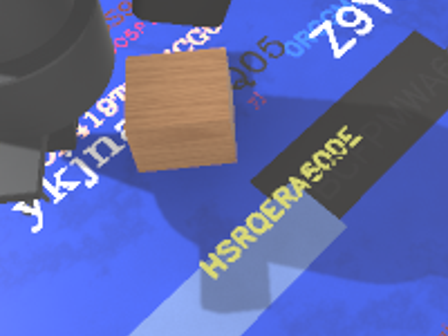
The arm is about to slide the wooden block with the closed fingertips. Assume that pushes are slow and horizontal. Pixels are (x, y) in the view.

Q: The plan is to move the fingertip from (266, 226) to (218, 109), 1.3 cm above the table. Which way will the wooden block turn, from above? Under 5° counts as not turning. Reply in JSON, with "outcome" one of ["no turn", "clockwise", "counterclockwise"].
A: {"outcome": "counterclockwise"}

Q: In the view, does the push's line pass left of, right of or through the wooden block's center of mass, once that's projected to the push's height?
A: Right of it

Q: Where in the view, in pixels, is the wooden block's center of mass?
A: (182, 110)

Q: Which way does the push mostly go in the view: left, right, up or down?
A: up
